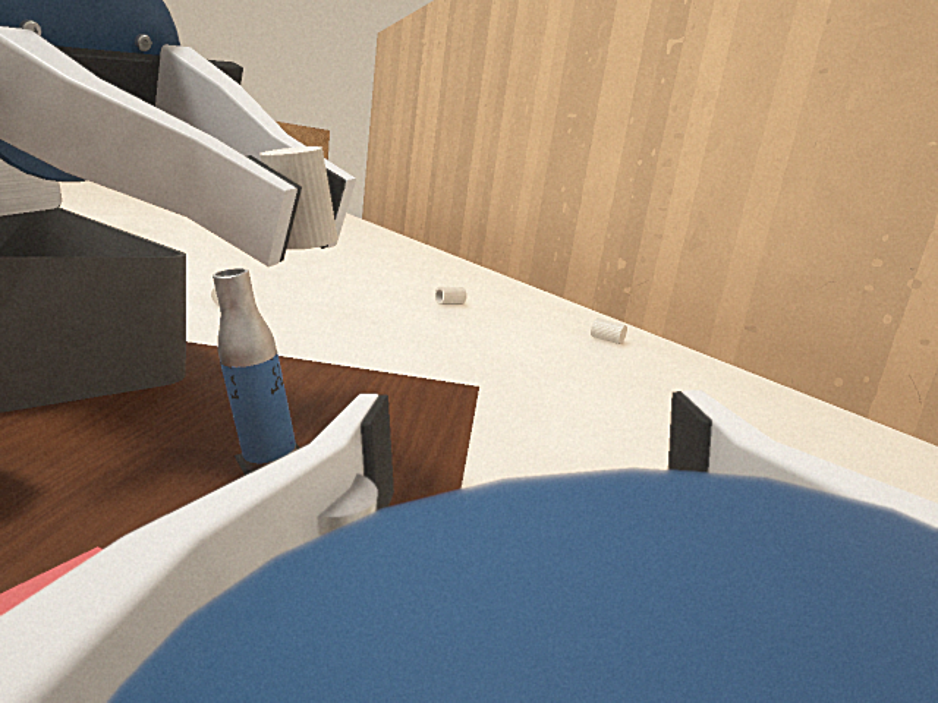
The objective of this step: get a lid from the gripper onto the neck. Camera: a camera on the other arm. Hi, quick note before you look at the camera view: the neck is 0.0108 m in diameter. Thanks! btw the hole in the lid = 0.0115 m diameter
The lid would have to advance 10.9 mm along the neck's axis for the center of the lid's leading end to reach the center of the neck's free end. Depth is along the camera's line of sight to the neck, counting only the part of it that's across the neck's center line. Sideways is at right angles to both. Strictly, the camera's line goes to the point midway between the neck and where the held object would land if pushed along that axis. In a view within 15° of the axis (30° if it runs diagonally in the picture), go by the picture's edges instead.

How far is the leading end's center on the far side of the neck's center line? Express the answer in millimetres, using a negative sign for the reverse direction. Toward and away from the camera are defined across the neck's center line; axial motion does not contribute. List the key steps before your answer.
Leading end at [308, 242], neck at [230, 272]
Gap along the axis ≈ 10.9 mm
Pushed straight on, it lands at [314, 279]
Its miss has a component of 18.2 px toward the camera
Scale that way ≈ 0.8 px/mm
Offset = 18.2 / 0.8 = 22.7 mm
=> -22.7
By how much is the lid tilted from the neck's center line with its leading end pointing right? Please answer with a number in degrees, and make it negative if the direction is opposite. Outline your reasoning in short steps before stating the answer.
Leading end at [308, 242]
20 mm back along its center line: [294, 168]
If it were straight, that would be at [296, 168]
The difference has a component of 2.3 px left
At about 3.84 px/mm, that's 2.3 / 3.84 = 0.6 mm
Its tail end leans asin(0.6 / 20) = 2° that way, so its leading end points right
=> 2
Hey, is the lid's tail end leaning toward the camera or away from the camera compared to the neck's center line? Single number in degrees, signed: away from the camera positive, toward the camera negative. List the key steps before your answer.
If it were straight, the lid would be seen about 79° from end-on
It's seen about 77° from end-on
Its tail end leans 79 - 77 = 2° toward the camera, so its leading end points away from the camera
=> -2
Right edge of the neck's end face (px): [248, 270]
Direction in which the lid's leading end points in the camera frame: [0.07, 0.90, 0.43]
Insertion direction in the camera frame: [0.05, 0.92, 0.39]
